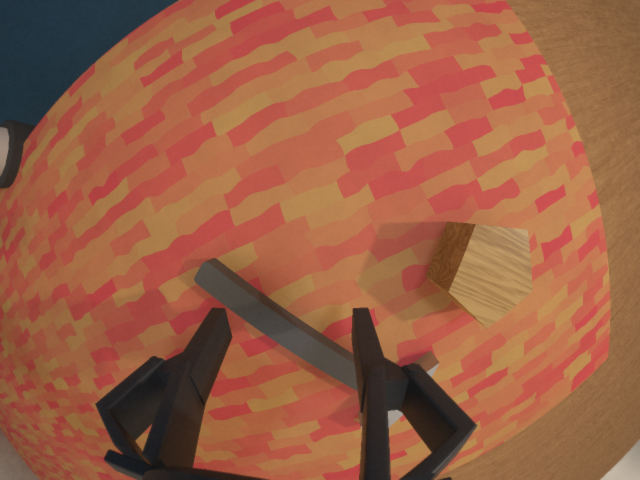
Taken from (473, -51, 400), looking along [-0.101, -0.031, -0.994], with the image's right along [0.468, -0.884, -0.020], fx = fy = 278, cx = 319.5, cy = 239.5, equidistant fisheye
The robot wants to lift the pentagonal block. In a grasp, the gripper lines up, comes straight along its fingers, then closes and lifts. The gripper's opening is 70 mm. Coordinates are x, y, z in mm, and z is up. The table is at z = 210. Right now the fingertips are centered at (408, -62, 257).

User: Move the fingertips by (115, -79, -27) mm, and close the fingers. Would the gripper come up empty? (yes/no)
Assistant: no
